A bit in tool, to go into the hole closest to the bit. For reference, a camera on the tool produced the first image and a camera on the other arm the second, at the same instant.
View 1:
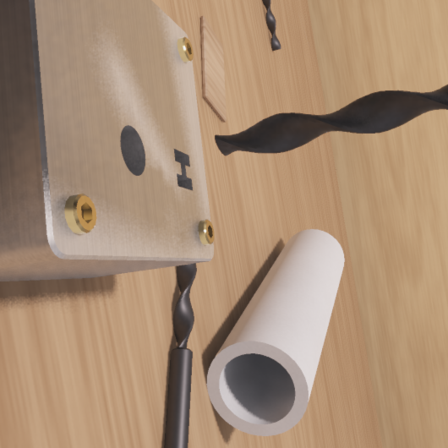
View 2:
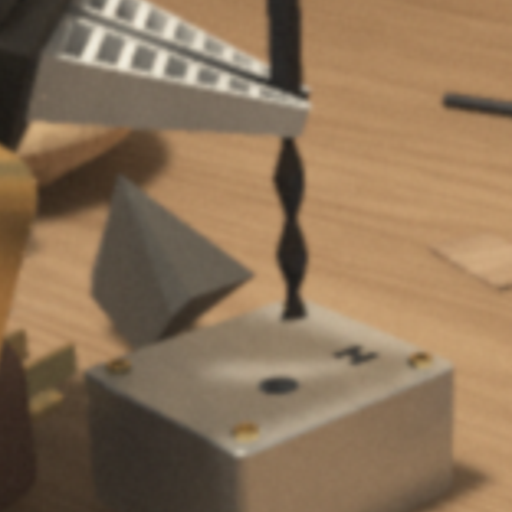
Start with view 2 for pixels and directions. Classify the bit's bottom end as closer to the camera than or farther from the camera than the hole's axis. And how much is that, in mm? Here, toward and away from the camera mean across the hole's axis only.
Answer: Farther, 1 mm

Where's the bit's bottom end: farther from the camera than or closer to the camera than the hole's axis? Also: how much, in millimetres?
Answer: Farther, 1 mm

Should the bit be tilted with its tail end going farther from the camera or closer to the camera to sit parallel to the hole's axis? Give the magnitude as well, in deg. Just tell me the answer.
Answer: Closer, 1 deg
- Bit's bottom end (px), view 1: (221, 145)
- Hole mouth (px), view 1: (133, 150)
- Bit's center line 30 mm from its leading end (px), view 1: (422, 103)
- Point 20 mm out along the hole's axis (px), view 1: (256, 125)
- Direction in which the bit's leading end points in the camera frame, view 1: [-0.95, 0.17, 0.27]
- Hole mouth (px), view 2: (278, 385)
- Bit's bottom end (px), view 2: (294, 318)
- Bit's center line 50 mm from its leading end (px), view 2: (285, 50)
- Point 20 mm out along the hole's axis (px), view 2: (274, 287)
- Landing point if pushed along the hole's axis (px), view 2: (296, 381)
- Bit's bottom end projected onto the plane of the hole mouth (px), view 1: (144, 161)

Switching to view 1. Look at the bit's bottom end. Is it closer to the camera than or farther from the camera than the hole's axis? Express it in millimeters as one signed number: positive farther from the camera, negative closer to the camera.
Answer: 3

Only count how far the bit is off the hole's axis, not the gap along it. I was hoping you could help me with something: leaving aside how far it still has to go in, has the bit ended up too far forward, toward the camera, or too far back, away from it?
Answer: back
